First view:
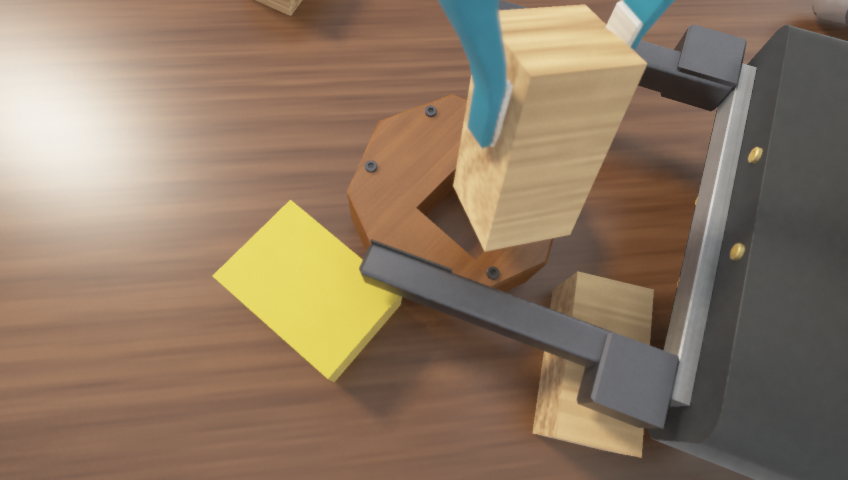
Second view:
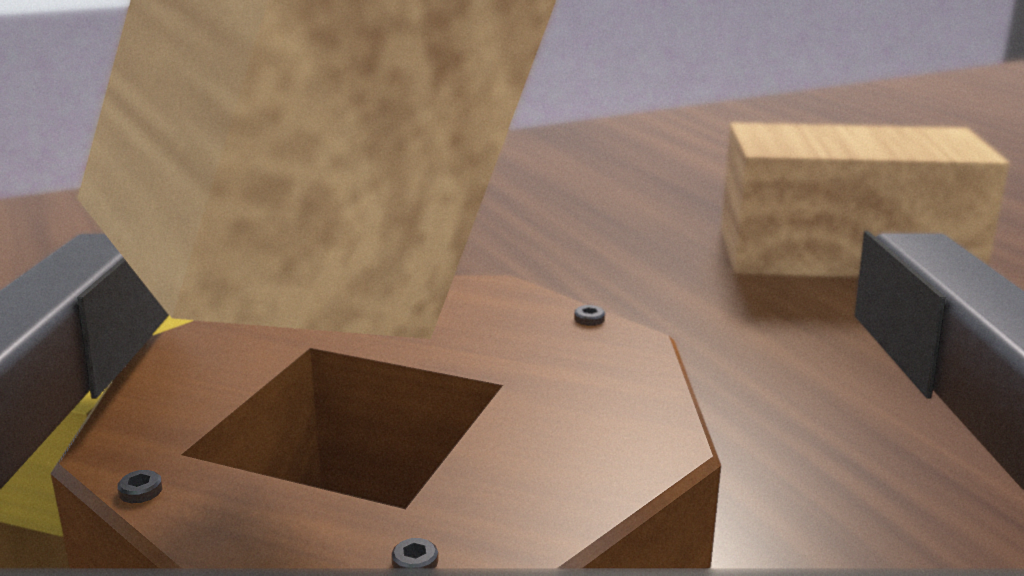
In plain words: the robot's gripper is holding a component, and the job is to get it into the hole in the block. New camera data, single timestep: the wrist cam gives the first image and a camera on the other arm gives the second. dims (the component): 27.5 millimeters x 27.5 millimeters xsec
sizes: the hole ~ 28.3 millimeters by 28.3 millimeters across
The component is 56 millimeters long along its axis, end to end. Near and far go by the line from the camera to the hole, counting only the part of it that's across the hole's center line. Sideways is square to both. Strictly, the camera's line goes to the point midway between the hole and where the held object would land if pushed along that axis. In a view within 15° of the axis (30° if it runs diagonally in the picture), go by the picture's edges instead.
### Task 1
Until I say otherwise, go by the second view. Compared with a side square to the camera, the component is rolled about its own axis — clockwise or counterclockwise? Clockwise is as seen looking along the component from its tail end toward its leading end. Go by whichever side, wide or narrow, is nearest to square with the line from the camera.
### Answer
Counterclockwise
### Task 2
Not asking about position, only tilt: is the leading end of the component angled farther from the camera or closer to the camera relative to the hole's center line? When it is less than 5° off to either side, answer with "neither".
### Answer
neither
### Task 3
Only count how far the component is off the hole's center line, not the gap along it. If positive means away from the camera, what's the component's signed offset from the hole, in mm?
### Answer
-9.2 mm
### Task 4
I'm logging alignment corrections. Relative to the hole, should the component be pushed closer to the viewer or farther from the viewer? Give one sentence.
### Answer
It should be pushed farther from the viewer.
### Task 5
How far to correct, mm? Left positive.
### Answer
-9.3 mm
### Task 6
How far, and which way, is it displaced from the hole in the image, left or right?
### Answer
9.3 mm left
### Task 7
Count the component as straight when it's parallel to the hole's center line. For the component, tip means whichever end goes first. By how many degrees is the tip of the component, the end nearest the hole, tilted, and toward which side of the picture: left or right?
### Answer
21° to the left
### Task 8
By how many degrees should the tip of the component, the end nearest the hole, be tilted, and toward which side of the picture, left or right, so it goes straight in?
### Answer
21° to the right
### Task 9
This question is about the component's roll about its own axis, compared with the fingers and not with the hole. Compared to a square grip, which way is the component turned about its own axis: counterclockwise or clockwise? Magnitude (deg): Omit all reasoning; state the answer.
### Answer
Clockwise, 11°
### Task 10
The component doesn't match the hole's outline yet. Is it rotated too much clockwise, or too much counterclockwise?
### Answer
It's rotated too much clockwise.
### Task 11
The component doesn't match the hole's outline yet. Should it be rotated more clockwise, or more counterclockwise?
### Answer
It should be rotated more counterclockwise.
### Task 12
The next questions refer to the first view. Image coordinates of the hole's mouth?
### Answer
(471, 206)
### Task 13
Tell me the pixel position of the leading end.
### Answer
(509, 209)
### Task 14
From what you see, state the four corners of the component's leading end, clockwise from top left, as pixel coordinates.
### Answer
(453, 186), (531, 173), (570, 234), (484, 251)
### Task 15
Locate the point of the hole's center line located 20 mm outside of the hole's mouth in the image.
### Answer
(481, 183)
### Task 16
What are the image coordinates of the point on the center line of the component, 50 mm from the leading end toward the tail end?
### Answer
(553, 60)
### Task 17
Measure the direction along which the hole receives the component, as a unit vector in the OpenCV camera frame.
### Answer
[-0.08, 0.32, 0.95]
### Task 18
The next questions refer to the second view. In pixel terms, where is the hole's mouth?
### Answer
(351, 417)
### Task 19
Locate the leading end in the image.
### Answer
(253, 268)
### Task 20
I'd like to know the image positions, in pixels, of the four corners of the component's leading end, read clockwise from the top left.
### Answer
(76, 198), (310, 233), (430, 339), (171, 318)
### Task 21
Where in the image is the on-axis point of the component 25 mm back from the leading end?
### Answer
(328, 31)
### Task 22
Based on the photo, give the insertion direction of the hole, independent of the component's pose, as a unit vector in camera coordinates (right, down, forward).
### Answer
[-0.01, 0.91, 0.40]
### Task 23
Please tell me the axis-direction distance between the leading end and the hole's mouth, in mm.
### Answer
24.2 mm
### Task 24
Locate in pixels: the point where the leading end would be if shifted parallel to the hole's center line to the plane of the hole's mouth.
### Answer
(273, 469)
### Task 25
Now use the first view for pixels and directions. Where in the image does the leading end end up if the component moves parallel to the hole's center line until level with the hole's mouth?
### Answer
(493, 235)
